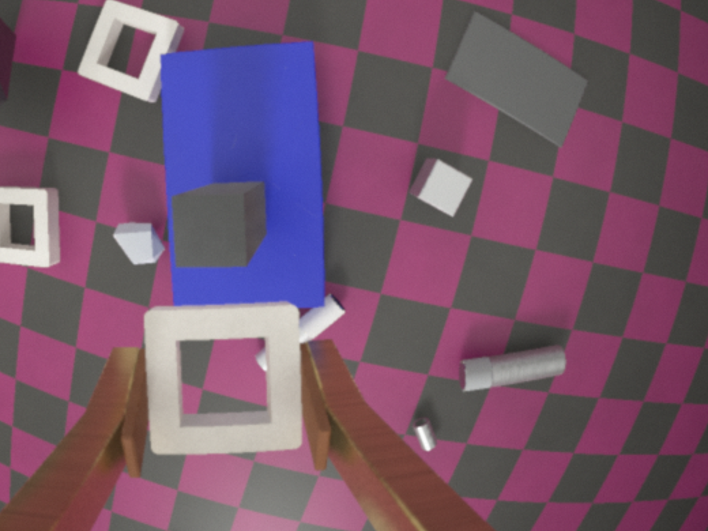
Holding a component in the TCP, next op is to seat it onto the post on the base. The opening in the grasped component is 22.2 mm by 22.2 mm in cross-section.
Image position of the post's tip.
(208, 231)
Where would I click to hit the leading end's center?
(223, 373)
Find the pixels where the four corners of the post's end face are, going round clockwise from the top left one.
(171, 196), (243, 193), (246, 267), (175, 267)
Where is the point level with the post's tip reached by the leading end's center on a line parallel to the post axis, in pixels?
(234, 349)
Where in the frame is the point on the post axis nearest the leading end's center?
(194, 242)
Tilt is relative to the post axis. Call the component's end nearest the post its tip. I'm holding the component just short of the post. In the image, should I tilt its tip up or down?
Up
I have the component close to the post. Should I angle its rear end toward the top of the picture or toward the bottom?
Bottom
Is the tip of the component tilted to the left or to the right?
The tip is tilted to the left.
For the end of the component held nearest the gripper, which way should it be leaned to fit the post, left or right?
left
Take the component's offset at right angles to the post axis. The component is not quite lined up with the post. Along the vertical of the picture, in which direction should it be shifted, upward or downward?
Upward
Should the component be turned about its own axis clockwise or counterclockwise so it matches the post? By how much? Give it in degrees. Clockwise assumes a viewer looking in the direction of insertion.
0°
